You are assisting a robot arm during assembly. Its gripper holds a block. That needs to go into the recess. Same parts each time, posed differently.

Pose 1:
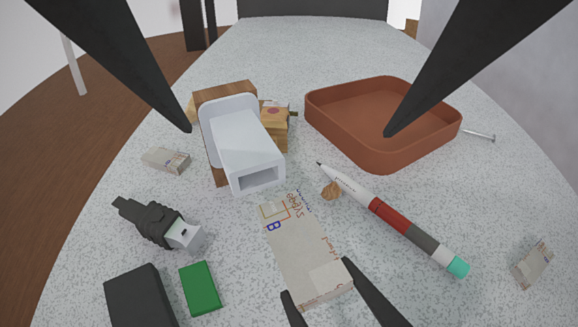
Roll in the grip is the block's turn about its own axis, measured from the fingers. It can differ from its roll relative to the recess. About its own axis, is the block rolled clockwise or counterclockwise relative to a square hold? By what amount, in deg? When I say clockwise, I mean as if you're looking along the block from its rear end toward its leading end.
5 degrees clockwise

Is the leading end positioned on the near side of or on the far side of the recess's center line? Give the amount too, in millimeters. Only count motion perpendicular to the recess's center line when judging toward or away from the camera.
1.3 mm to the near side

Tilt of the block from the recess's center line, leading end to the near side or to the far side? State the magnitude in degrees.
5 degrees to the far side

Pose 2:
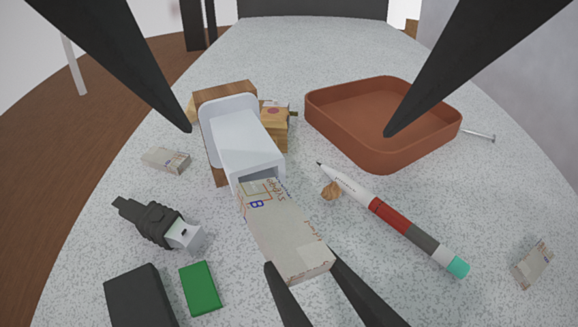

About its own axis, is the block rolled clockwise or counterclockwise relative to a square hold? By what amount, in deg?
0 degrees

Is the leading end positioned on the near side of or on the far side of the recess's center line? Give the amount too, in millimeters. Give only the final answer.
6.2 mm to the near side

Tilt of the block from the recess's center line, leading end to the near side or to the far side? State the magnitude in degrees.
2 degrees to the near side
